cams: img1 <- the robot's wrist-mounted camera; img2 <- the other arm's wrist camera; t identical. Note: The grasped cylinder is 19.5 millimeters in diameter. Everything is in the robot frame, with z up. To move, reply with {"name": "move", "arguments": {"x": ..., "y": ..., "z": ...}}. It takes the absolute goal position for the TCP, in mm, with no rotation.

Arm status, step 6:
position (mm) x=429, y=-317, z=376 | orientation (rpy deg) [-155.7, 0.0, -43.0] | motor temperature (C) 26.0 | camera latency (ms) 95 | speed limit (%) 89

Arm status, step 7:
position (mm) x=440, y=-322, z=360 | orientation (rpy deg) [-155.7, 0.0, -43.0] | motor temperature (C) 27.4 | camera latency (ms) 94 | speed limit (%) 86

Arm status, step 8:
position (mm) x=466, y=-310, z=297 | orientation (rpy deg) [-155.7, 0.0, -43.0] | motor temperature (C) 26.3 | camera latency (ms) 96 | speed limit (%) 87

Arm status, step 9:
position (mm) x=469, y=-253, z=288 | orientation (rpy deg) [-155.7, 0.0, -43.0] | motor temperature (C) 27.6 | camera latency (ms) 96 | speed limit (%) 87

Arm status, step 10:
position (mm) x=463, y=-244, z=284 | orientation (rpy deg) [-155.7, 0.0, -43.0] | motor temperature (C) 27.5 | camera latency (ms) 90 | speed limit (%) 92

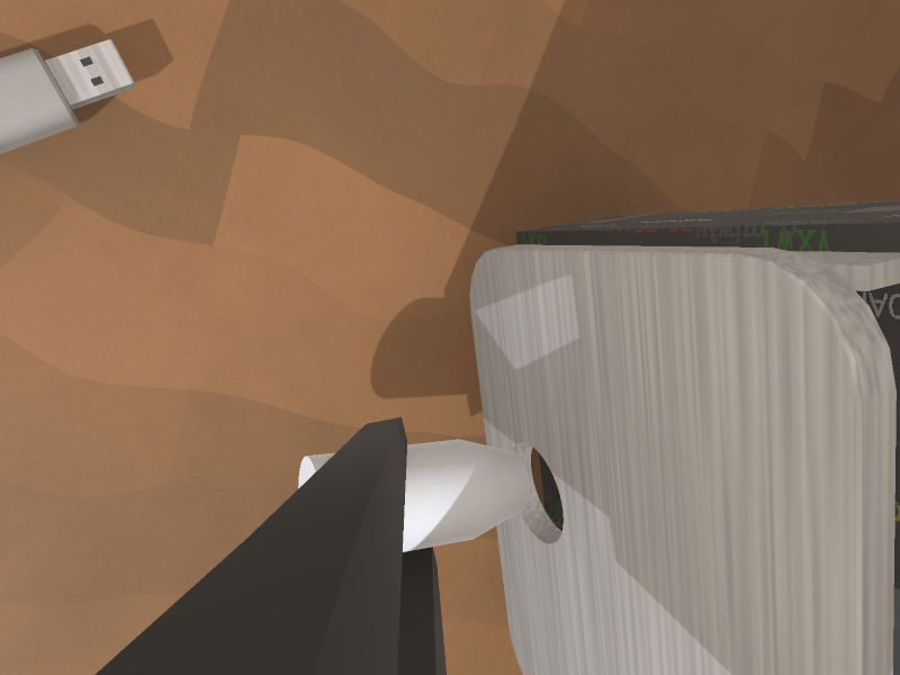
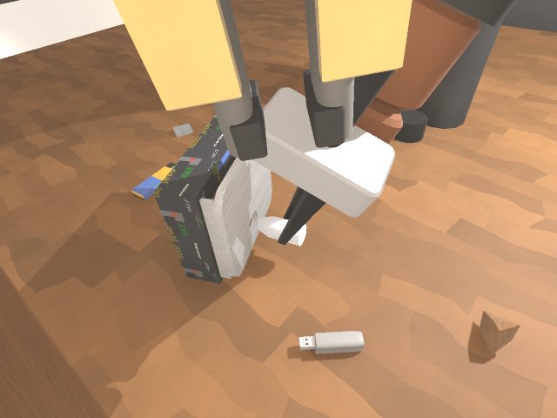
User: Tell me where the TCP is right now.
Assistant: x=463, y=-244, z=284
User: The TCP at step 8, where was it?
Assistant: x=466, y=-310, z=297
